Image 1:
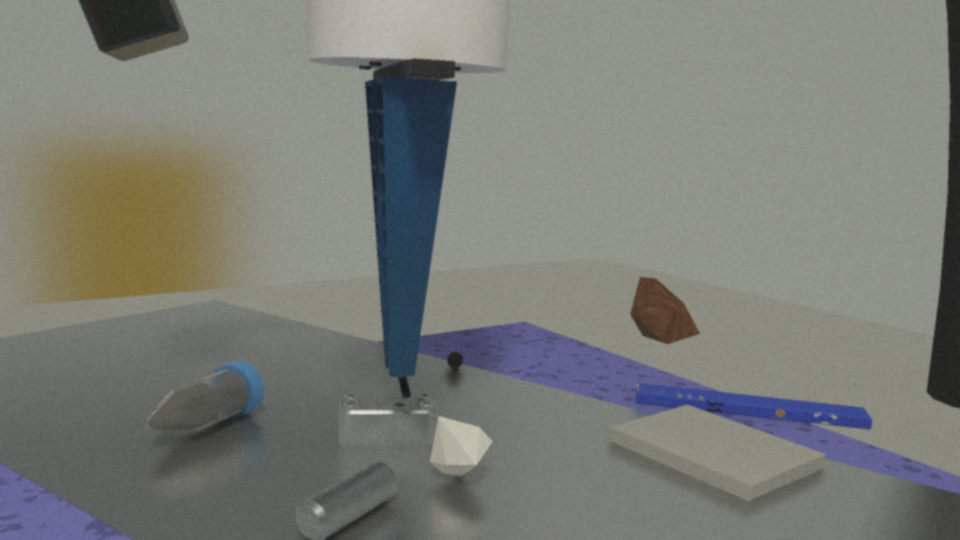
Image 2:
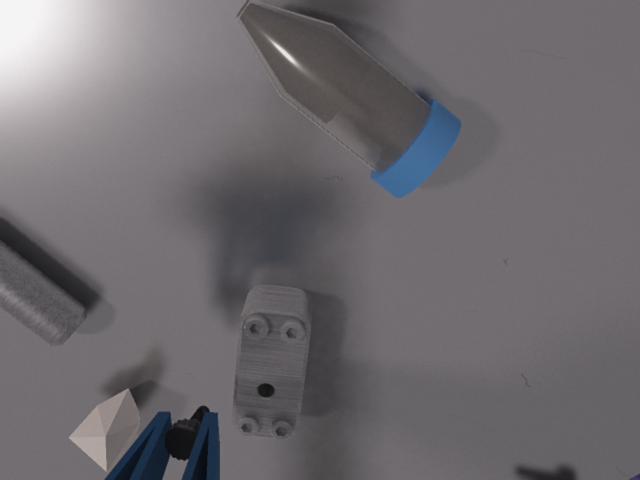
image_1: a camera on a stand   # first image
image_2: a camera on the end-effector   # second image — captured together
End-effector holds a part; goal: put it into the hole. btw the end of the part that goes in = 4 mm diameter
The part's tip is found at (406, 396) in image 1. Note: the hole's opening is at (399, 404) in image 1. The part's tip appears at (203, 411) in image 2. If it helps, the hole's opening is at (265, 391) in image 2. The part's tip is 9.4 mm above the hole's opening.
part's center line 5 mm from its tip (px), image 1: (404, 386)
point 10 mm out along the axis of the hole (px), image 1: (399, 383)
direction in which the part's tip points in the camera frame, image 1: [0.18, 0.94, 0.30]
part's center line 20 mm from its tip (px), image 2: (182, 442)
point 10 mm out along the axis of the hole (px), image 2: (262, 412)
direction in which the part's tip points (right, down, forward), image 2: [0.07, -0.10, 0.99]
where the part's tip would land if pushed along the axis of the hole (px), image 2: (209, 392)
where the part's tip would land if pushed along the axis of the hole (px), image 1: (406, 416)
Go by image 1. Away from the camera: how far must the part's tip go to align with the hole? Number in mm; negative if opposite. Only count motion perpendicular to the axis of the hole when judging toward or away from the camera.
+17
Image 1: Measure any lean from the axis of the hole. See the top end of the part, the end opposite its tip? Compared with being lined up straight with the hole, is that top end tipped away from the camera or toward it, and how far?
Toward the camera, 6 degrees.
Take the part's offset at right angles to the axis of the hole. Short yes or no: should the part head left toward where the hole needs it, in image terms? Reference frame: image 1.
Yes
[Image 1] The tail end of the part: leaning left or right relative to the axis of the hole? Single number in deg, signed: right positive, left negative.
-14
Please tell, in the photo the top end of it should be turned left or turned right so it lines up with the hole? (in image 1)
right
